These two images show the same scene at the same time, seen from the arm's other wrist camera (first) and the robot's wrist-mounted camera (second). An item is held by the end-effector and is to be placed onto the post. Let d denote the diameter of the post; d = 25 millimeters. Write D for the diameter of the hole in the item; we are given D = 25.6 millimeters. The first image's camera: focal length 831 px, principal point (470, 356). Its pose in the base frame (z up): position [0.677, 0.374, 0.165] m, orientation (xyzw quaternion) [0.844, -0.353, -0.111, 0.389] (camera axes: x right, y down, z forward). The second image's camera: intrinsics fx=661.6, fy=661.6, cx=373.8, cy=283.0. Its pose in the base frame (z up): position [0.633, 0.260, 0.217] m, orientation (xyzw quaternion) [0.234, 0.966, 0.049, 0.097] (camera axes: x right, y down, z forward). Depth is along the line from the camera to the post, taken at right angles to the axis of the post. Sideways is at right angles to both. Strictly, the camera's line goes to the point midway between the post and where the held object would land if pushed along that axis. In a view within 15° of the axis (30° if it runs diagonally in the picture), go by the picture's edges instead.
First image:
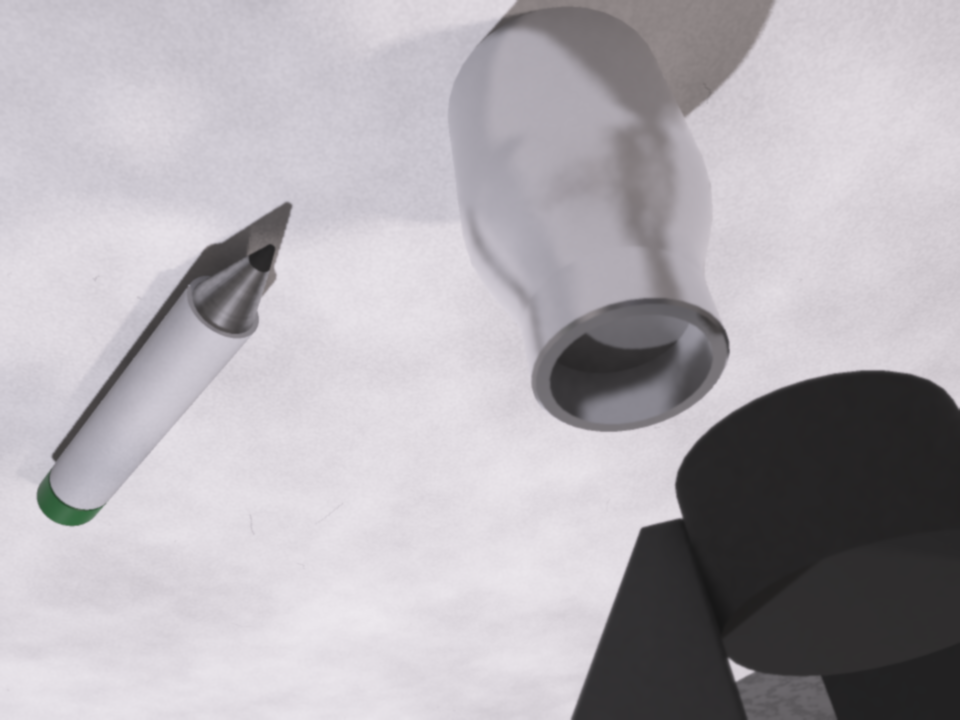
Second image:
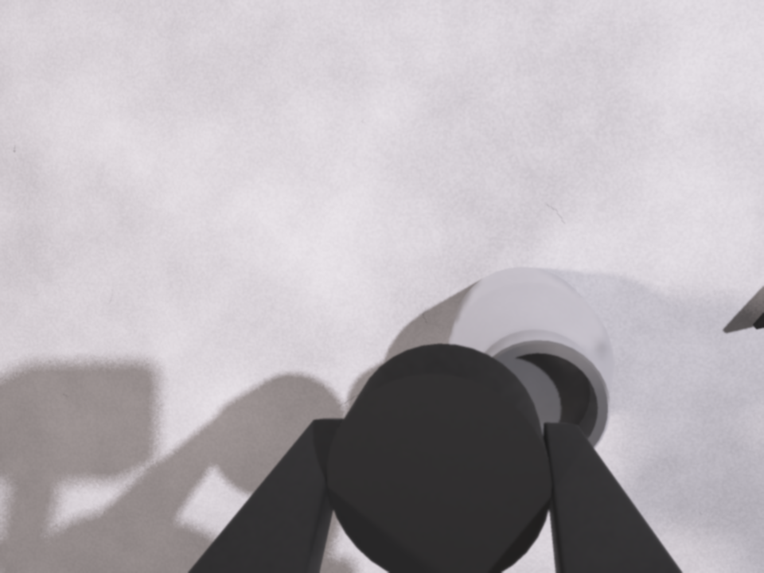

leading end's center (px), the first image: (811, 460)
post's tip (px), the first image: (630, 373)
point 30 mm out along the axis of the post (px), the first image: (695, 596)
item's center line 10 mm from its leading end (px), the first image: (848, 541)
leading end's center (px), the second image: (444, 434)
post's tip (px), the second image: (539, 408)
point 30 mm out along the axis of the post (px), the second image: (556, 479)
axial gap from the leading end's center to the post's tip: 17.3 mm
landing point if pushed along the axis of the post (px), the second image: (450, 400)
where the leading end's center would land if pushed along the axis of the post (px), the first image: (760, 344)
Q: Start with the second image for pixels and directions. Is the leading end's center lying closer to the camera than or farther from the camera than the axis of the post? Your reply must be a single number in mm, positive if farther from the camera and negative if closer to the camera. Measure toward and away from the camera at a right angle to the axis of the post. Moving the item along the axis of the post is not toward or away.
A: -1.4
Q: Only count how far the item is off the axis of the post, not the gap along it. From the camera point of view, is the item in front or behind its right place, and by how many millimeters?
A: In front, 1.4 mm
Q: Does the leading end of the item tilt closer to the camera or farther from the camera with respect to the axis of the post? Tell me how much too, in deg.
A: 0°
